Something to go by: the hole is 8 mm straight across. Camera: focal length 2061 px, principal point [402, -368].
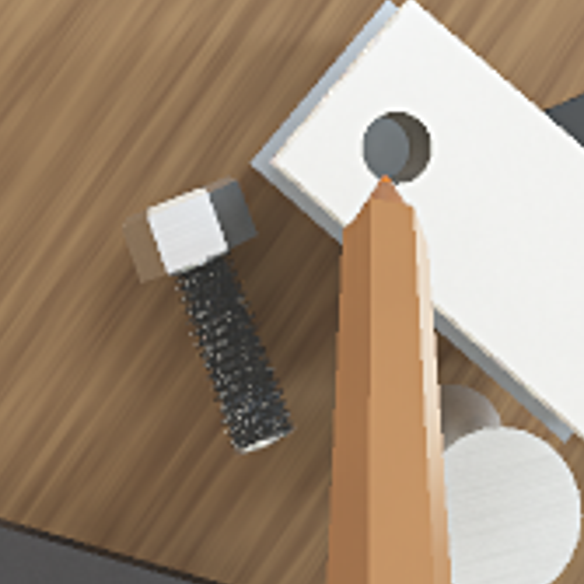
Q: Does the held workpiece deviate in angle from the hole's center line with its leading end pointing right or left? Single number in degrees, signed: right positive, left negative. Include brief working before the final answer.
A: Leading end at [384, 179]
50 mm back along its center line: [387, 411]
If it were straight, that would be at [425, 188]
The difference has a component of 35.3 px left
At about 14.01 px/mm, that's 35.3 / 14.01 = 2.5 mm
Its tail end leans asin(2.5 / 50) = 3° that way, so its leading end points right
Answer: 3
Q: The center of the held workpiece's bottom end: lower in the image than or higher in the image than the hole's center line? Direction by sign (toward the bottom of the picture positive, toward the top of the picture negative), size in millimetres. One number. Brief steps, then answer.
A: Leading end at [384, 179], hole at [396, 147]
Gap along the axis ≈ 36.2 mm
Pushed straight in, it lands at [366, 175]
Its miss has a component of 28.0 px toward the bottom of the picture
Scale that way ≈ 9.19 px/mm
Offset = 28.0 / 9.19 = 3.0 mm
Answer: 3.0
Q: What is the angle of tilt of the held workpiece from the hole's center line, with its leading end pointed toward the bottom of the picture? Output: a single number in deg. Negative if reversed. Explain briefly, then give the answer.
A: Leading end at [384, 179]
50 mm back along its center line: [387, 411]
If it were straight, that would be at [425, 188]
The difference has a component of 224.5 px toward the bottom of the picture
At about 14.72 px/mm, that's 224.5 / 14.72 = 15.3 mm
Its tail end leans asin(15.3 / 50) = 18° that way, so its leading end points toward the top of the picture
Answer: -18
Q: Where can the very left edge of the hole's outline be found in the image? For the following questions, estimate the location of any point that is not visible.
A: [361, 147]
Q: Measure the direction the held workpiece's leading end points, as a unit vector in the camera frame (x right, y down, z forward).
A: [-0.01, -0.06, 1.00]
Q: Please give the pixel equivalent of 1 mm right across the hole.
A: 8.9
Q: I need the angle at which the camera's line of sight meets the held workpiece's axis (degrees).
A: 18°
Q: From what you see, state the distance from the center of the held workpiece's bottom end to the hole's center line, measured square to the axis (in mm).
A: 4.6 mm
